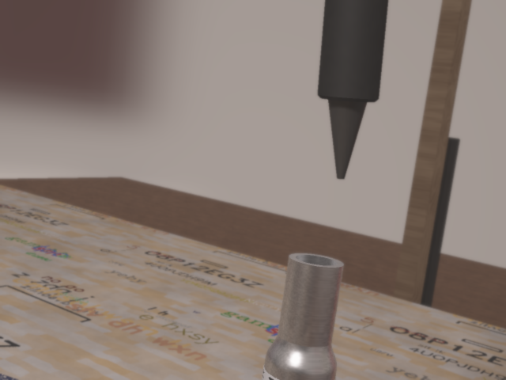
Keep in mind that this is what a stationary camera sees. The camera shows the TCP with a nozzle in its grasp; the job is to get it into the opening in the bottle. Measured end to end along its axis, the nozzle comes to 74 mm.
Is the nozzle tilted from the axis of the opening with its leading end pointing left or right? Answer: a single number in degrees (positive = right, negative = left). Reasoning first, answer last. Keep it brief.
Leading end at x=340, y=178
50 mm back along its center line: x=355, y=9
If it were straight, that would be at x=366, y=11
The difference has a component of 10.6 px left
At about 3.44 px/mm, that's 10.6 / 3.44 = 3.1 mm
Its top leans asin(3.1 / 50) = 4° that way, so its leading end points right
Answer: 4

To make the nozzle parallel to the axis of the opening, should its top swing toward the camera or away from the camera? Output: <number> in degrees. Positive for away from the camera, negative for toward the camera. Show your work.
Leading end at x=340, y=178
50 mm back along its center line: x=355, y=9
If it were straight, that would be at x=366, y=11
The difference has a component of 1.8 px toward the camera
At about 0.52 px/mm, that's 1.8 / 0.52 = 3.5 mm
Its top leans asin(3.5 / 50) = 4° that way, so its leading end points away from the camera
Answer: 4
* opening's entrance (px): x=316, y=260
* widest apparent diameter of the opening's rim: 42 px
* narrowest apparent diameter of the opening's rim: 9 px
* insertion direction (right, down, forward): [-0.13, 0.98, 0.12]
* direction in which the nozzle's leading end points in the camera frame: [-0.06, 0.98, 0.18]
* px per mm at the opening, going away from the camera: 0.7

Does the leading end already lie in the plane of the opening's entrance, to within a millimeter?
no
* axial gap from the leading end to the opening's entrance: 25.9 mm
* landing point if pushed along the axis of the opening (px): x=328, y=261
